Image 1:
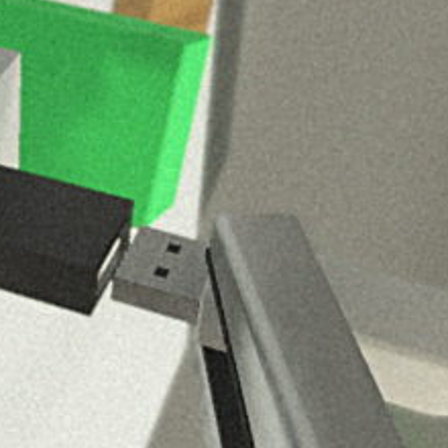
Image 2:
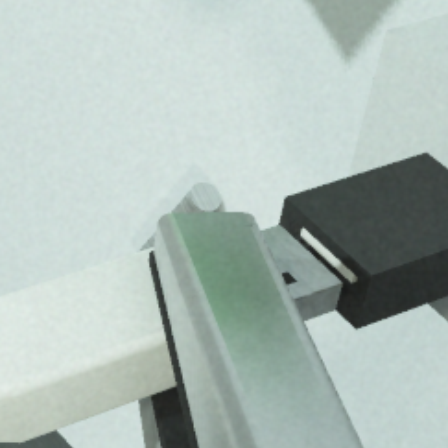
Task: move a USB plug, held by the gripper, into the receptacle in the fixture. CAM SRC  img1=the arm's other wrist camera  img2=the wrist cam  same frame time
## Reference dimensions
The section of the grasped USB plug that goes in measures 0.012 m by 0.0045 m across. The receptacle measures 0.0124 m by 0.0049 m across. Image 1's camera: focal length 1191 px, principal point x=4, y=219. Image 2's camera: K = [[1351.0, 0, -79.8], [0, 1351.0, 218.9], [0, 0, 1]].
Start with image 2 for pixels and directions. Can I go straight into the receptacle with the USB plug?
Yes. It's lined up and straight, so guide it straight in.
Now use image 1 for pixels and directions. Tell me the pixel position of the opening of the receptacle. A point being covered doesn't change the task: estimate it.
x=113, y=257
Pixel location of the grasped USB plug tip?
x=125, y=261
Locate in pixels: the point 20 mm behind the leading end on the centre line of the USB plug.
x=271, y=303
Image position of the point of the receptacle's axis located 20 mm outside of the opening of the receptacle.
x=258, y=299
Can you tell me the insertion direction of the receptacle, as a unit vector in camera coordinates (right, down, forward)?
[-0.92, -0.26, 0.31]
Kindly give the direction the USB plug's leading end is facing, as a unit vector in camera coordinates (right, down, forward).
[-0.91, -0.26, 0.31]
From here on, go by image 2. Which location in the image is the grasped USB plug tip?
x=307, y=266
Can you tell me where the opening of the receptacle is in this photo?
x=319, y=262
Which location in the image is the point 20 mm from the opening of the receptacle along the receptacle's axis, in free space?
x=179, y=309
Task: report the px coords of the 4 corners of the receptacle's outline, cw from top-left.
x=291, y=216, x=357, y=277, x=349, y=308, x=284, y=247
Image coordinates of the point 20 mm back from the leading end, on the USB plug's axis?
x=167, y=314
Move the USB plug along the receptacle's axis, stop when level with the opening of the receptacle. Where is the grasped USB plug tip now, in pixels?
x=319, y=262
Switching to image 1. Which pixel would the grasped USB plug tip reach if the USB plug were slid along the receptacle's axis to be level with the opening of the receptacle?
x=113, y=257
